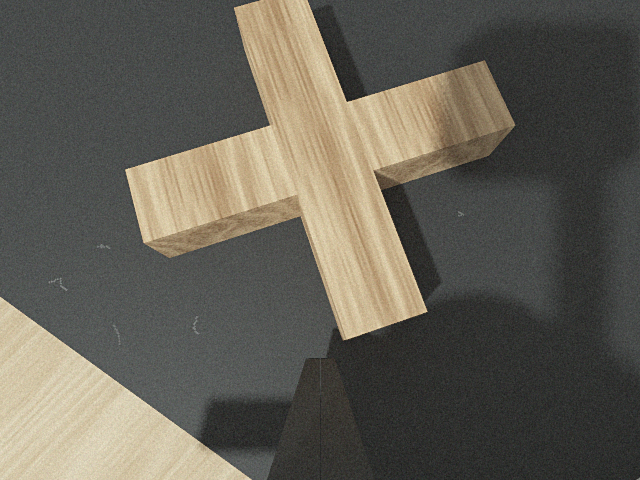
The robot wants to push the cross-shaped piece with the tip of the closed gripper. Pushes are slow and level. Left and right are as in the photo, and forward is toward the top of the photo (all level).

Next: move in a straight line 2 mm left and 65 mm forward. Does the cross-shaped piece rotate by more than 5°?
No.
